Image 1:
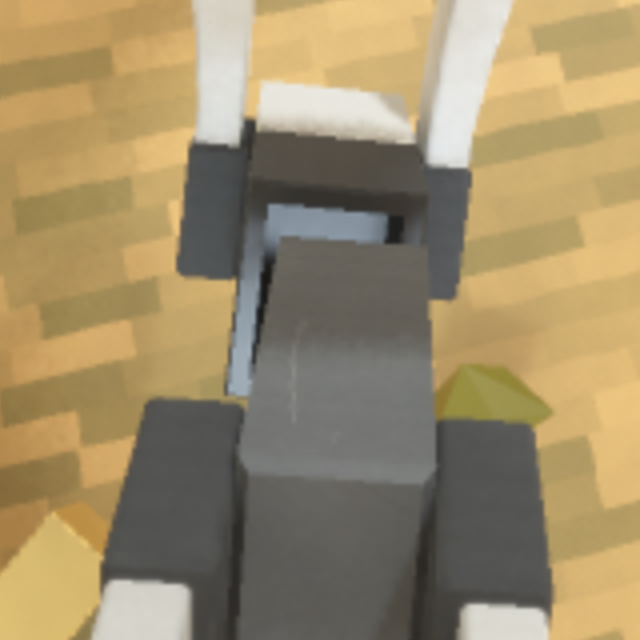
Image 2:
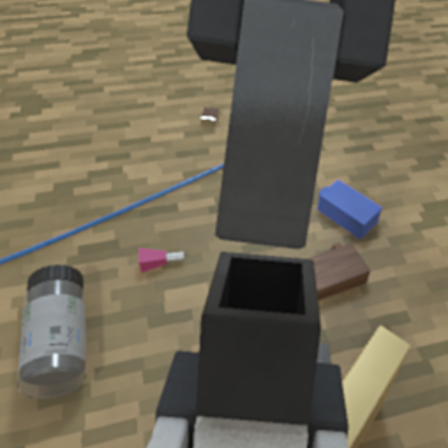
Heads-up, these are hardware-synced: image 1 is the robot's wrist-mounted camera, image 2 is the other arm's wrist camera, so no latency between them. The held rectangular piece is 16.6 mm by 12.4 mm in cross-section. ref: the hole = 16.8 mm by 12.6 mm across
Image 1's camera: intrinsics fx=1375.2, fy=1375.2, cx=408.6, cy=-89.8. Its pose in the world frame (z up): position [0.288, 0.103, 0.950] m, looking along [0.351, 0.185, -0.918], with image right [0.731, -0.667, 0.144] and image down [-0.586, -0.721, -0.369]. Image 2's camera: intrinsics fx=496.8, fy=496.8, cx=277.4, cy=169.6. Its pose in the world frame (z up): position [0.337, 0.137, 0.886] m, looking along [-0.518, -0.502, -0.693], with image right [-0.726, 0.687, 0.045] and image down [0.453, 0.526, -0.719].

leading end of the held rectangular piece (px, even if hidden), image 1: (347, 326)
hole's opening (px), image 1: (326, 297)
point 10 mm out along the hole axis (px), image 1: (328, 342)
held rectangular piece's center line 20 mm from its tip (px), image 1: (336, 465)
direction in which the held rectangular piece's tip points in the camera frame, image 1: [0.00, -0.20, 0.98]
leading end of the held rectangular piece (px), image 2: (259, 228)
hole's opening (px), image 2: (264, 282)
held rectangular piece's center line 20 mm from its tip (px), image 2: (278, 96)
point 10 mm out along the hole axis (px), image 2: (269, 224)
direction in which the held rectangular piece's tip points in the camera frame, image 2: [-0.14, 0.97, 0.17]
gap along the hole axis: 9.9 mm
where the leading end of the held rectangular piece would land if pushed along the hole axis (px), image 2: (254, 286)
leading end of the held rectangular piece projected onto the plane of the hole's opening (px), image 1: (344, 283)

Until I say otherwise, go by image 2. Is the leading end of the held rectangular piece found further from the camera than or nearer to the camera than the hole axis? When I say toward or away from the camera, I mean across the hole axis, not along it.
nearer

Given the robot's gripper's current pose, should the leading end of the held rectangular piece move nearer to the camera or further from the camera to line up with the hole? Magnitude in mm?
1.5 mm further

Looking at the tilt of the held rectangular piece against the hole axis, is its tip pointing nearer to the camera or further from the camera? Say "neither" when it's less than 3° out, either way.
nearer

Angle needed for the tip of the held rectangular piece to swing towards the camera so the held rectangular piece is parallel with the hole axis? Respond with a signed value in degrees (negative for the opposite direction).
-6

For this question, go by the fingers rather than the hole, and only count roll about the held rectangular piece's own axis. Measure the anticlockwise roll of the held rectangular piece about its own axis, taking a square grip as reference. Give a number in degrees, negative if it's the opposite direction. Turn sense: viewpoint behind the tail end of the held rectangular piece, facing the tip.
0

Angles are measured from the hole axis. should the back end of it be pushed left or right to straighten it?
left
